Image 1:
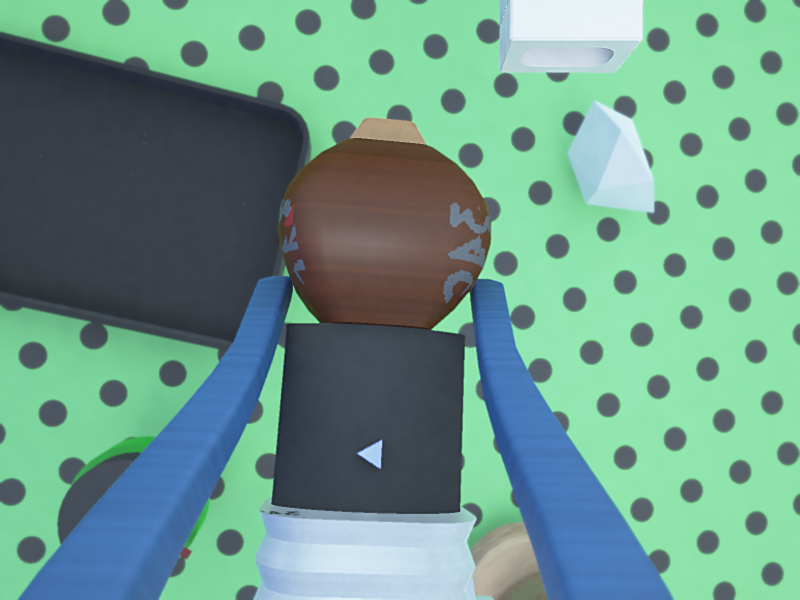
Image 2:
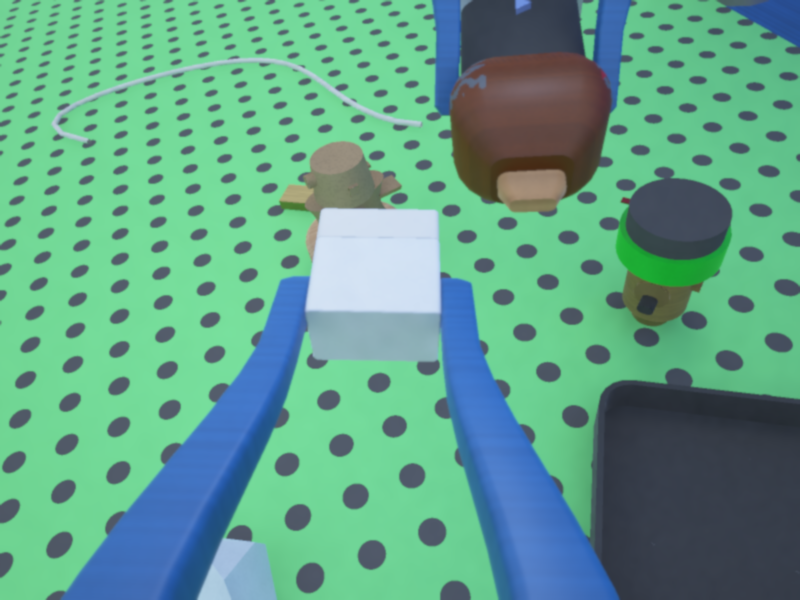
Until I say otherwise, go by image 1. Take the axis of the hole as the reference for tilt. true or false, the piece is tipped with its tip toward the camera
false

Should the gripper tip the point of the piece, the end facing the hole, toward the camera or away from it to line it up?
Toward the camera

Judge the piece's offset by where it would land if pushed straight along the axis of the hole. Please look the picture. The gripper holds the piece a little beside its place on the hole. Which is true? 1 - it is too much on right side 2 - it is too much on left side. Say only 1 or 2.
2

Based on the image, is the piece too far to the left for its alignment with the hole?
Yes

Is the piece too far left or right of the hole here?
left

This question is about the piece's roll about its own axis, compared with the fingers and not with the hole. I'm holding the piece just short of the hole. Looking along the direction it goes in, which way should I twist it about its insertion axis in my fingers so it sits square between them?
Counterclockwise

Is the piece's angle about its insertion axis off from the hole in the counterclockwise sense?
No.

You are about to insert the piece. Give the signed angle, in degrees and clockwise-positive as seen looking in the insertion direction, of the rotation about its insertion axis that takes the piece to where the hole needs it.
-7.2°
